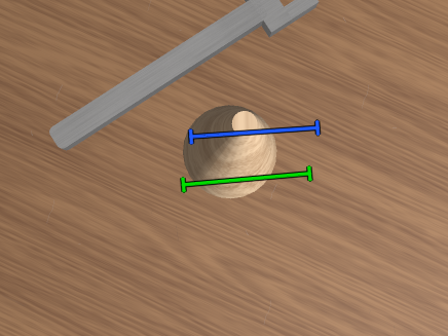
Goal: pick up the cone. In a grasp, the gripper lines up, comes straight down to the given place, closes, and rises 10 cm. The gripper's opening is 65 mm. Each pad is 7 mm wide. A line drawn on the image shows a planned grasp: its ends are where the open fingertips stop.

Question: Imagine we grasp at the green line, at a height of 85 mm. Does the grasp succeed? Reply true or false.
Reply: false
